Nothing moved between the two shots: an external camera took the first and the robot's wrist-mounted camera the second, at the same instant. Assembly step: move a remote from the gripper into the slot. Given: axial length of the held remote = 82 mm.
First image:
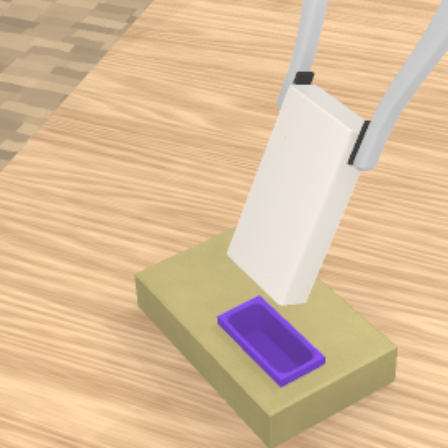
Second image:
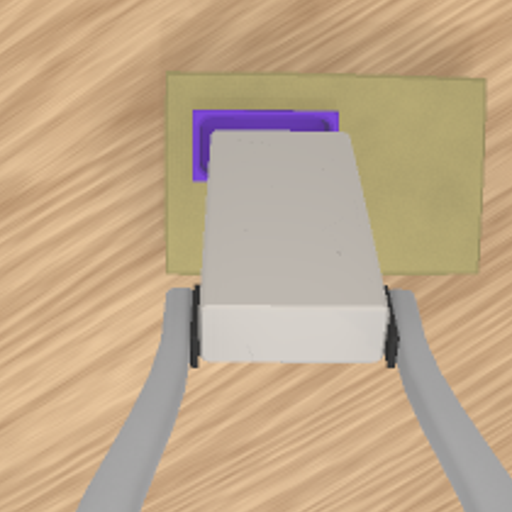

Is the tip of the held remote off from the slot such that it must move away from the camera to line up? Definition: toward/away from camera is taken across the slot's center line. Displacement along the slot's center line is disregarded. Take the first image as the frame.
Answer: No

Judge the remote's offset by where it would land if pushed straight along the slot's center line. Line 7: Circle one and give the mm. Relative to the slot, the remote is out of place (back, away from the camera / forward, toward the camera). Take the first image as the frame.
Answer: Back, away from the camera, 2.0 mm

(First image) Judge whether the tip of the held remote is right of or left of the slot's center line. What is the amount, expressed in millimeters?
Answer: Left, 1.5 mm

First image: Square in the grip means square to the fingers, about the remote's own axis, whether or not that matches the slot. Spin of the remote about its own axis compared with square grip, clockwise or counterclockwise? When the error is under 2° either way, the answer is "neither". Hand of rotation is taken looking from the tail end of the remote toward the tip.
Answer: neither

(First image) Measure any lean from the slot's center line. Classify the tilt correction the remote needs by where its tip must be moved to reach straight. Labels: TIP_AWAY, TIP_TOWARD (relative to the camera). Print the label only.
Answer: TIP_AWAY

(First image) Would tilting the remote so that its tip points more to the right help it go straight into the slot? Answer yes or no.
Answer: yes

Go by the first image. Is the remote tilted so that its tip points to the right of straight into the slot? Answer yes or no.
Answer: no

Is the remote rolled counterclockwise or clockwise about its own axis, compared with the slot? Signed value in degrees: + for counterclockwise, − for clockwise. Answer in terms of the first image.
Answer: 0
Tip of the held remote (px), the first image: (265, 278)
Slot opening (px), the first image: (269, 335)
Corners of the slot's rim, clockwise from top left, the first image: (224, 316), (258, 299), (317, 355), (281, 373)
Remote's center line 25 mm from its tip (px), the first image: (284, 228)
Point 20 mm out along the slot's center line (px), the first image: (269, 302)
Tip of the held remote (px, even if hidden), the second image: (280, 154)
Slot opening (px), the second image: (265, 146)
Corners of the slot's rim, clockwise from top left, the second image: (200, 117), (331, 118), (330, 175), (199, 174)
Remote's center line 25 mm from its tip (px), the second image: (283, 198)
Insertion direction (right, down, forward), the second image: [-0.04, -0.15, 0.99]
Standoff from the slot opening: 32.5 mm
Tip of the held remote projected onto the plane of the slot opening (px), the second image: (273, 146)
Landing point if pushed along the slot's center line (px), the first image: (266, 332)
